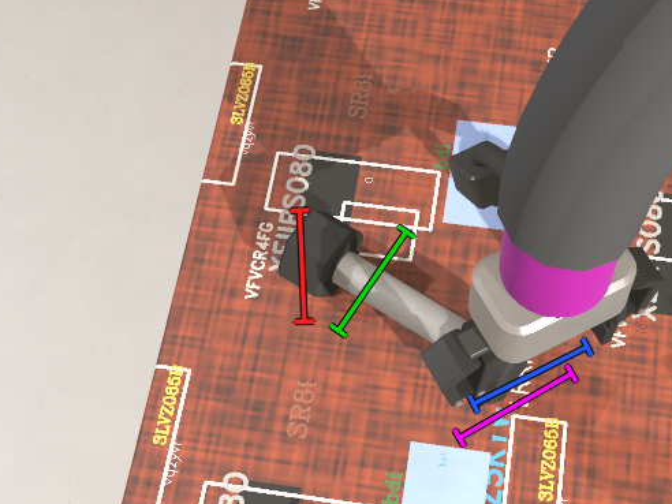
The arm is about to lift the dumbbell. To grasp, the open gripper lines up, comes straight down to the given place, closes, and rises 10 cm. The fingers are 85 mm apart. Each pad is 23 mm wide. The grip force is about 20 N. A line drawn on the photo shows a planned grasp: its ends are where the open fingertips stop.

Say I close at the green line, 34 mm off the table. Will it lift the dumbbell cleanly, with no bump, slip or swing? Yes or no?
No
